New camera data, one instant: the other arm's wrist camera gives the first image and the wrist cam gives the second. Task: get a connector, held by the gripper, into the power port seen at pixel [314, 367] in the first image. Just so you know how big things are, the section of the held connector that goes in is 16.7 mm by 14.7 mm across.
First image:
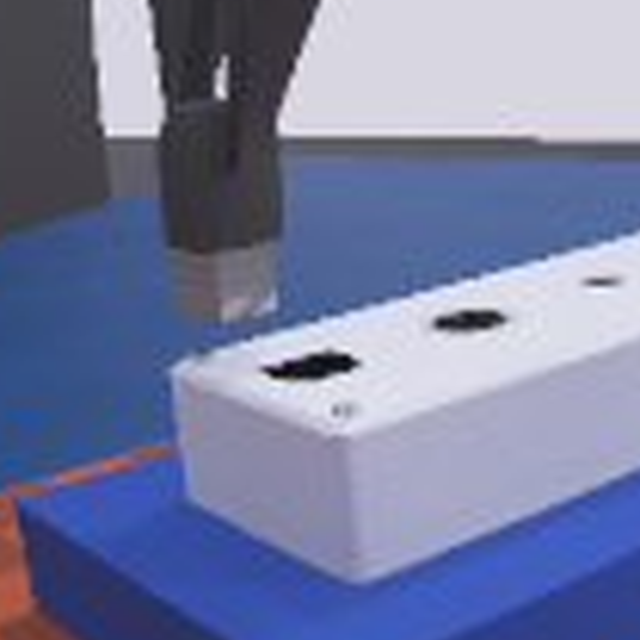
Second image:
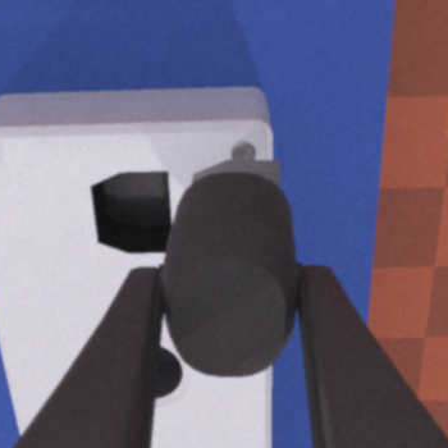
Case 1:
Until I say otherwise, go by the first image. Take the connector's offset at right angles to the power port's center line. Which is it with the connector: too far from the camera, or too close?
Too far from the camera, 14.6 mm.
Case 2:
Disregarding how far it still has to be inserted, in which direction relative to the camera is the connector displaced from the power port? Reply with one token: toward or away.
away
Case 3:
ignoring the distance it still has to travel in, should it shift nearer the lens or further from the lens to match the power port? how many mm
nearer the lens, 14.6 mm
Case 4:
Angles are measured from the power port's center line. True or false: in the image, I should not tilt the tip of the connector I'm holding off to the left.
True
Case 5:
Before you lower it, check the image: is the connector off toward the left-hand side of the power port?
Yes
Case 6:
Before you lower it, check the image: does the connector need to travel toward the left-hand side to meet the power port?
No
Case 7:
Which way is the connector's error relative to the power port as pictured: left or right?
Left
